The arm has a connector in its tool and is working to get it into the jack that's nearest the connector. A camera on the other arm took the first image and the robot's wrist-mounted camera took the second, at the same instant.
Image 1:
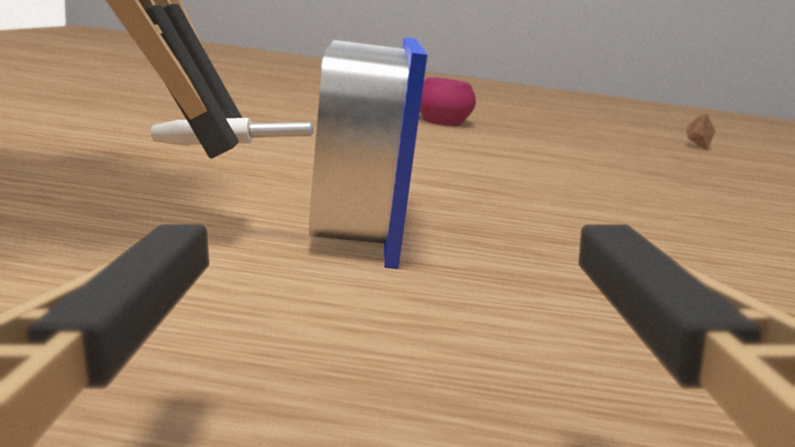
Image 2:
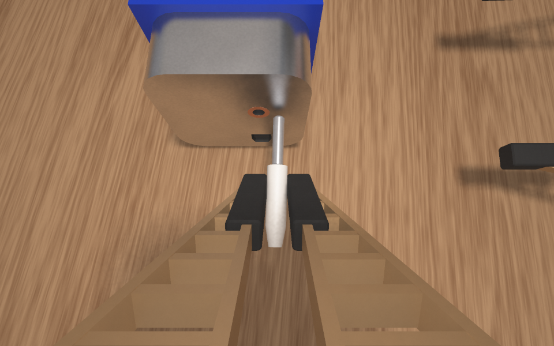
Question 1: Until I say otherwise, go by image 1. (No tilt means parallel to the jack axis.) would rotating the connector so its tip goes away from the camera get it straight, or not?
yes
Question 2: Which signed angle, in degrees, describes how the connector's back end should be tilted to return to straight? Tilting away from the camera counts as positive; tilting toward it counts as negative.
-3°
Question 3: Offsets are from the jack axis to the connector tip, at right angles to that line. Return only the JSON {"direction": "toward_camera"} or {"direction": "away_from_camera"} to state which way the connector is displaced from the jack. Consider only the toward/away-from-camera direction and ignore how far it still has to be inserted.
{"direction": "toward_camera"}
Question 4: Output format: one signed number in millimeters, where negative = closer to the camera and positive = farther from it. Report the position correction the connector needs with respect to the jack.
7.2
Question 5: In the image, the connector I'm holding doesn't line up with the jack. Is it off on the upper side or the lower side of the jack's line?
lower
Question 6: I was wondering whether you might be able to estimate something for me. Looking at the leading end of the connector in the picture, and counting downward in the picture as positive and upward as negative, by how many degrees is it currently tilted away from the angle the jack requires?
-8°
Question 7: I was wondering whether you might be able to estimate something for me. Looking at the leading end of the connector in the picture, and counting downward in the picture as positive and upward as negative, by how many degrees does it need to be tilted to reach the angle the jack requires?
+8°
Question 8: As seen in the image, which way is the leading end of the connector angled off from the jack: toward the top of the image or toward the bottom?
top
